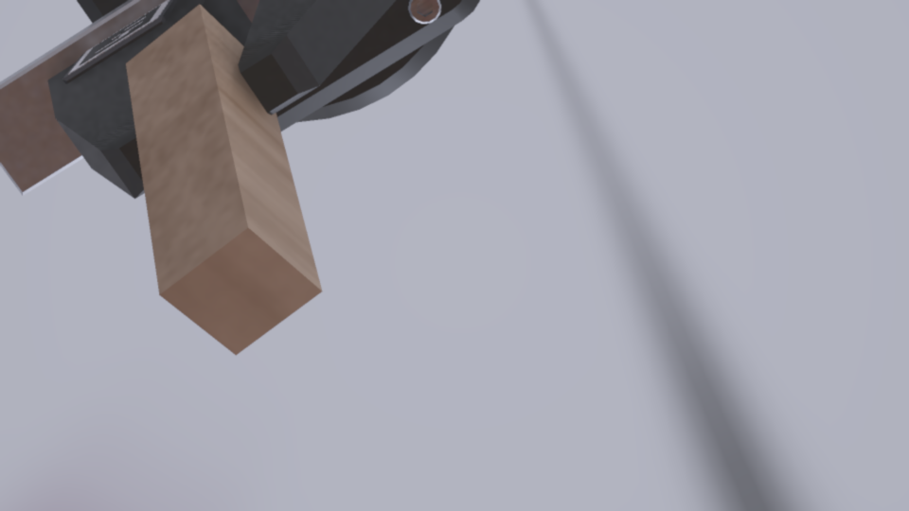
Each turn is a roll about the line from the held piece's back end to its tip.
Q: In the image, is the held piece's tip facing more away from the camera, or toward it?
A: Toward
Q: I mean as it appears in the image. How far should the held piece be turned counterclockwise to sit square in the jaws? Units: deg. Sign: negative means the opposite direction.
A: -7
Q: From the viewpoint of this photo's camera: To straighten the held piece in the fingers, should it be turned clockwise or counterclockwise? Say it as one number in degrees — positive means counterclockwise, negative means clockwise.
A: -7
